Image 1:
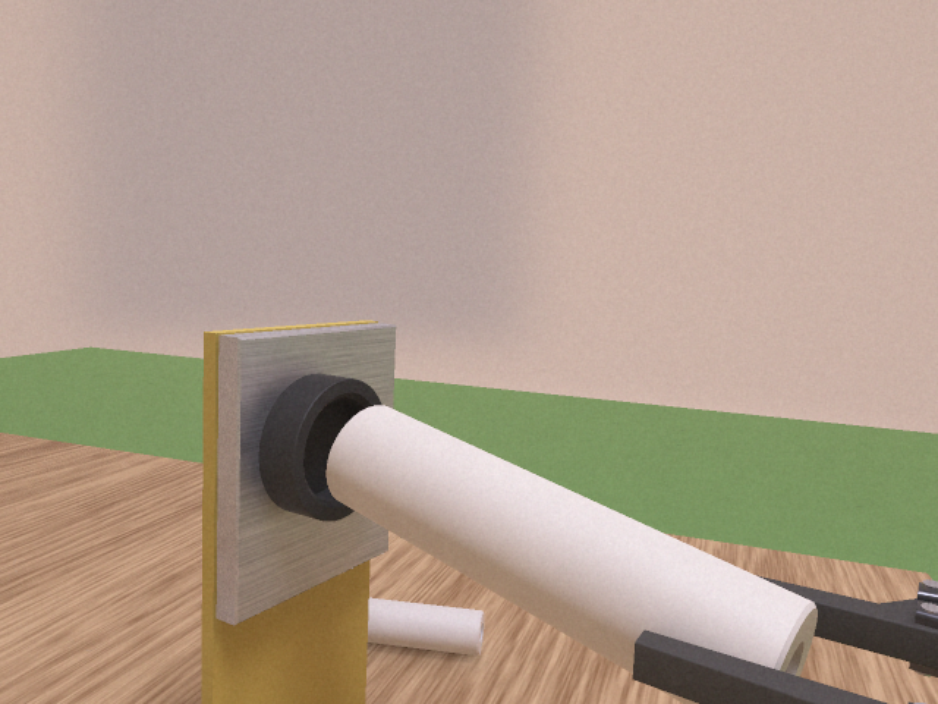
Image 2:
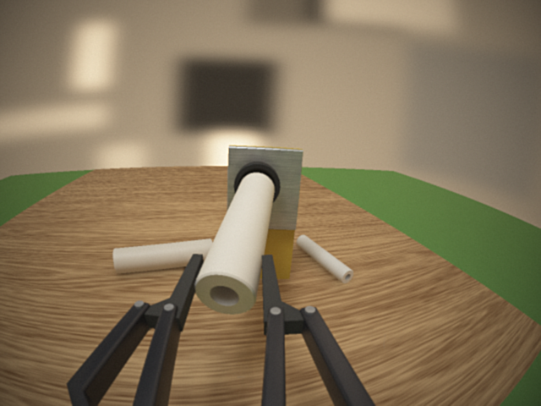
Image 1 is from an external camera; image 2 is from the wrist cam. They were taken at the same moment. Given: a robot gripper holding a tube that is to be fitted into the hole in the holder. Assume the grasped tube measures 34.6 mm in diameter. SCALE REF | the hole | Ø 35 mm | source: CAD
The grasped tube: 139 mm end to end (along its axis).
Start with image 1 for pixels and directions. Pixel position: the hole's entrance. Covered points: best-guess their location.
[344, 450]

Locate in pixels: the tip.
[366, 455]

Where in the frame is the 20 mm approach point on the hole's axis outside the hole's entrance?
[391, 460]

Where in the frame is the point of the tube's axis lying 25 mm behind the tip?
[422, 483]

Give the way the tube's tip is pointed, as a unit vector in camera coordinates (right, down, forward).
[-0.76, -0.28, 0.58]

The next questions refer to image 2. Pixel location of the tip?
[257, 189]

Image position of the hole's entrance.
[257, 186]

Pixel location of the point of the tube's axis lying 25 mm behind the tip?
[253, 200]

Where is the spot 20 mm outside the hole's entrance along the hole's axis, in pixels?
[257, 191]

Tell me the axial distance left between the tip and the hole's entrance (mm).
10

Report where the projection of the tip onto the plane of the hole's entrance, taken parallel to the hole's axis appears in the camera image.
[257, 186]

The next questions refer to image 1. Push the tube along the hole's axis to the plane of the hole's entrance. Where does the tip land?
[344, 450]

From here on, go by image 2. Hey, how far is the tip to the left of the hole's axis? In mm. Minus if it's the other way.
0

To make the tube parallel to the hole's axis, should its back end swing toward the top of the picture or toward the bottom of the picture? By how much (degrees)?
10° up

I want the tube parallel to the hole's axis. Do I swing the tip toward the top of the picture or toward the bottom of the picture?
down

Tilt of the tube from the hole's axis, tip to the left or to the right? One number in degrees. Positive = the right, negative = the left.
7
